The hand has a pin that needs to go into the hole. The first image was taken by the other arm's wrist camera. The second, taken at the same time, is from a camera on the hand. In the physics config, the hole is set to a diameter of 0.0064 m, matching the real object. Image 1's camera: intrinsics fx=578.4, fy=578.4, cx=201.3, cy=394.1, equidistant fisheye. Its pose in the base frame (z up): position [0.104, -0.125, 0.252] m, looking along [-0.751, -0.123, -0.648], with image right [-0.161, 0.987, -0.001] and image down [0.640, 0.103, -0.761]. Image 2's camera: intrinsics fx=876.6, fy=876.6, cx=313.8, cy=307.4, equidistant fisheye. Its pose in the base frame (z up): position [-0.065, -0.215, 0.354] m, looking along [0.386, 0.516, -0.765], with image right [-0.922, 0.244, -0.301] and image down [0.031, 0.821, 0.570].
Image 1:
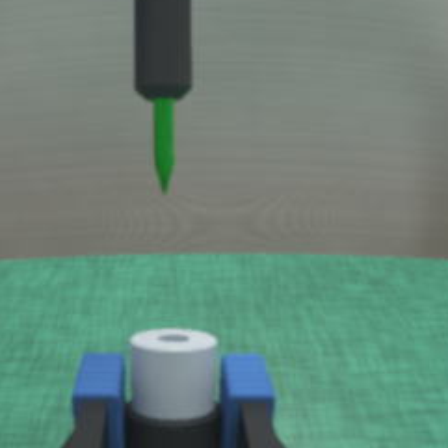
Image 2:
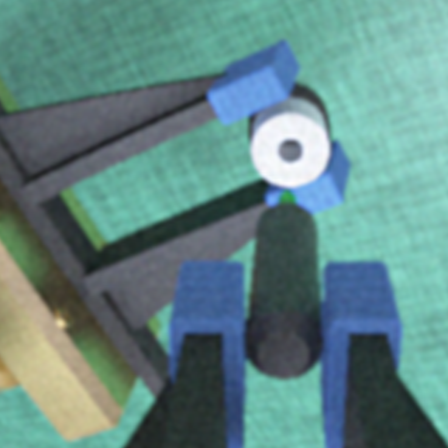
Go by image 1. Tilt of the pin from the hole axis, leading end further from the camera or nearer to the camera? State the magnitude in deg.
1° further
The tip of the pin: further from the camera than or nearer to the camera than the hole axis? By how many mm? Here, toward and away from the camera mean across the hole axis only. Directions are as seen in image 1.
0.1 mm nearer
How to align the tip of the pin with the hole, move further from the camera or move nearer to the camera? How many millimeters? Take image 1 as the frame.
0.1 mm further
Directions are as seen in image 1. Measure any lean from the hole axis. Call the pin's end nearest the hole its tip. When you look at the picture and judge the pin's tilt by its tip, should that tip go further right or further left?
The tip should go further left.
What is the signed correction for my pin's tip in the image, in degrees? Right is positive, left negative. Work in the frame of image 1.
-2°
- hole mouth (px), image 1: (173, 338)
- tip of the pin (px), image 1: (164, 194)
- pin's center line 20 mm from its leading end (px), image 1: (163, 90)
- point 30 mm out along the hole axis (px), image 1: (176, 183)
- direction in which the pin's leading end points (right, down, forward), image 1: [0.01, 0.94, 0.34]
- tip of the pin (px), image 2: (288, 189)
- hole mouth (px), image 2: (290, 150)
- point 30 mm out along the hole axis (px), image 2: (293, 202)
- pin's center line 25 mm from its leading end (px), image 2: (286, 241)
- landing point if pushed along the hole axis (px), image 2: (286, 143)
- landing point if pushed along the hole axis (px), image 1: (162, 338)
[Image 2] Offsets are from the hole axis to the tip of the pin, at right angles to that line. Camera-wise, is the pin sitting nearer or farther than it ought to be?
nearer
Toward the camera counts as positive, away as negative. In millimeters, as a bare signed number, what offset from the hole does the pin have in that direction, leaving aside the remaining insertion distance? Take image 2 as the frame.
1.9
